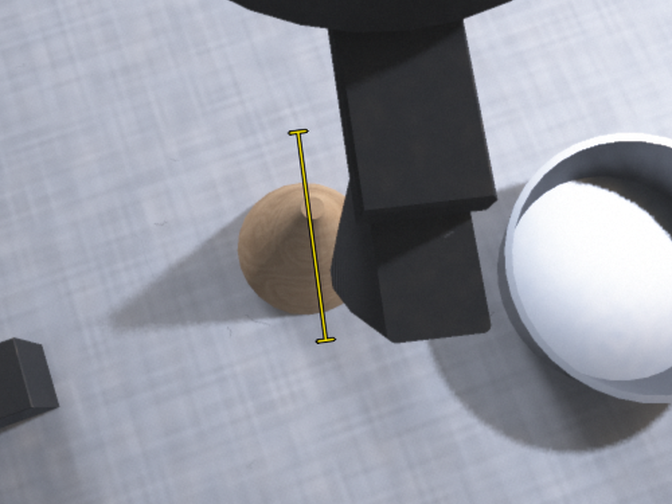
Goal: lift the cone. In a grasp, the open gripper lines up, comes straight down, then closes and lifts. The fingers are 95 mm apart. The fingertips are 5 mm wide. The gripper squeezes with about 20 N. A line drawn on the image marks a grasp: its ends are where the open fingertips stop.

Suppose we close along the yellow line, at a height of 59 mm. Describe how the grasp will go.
It's held firmly, and lifts cleanly.
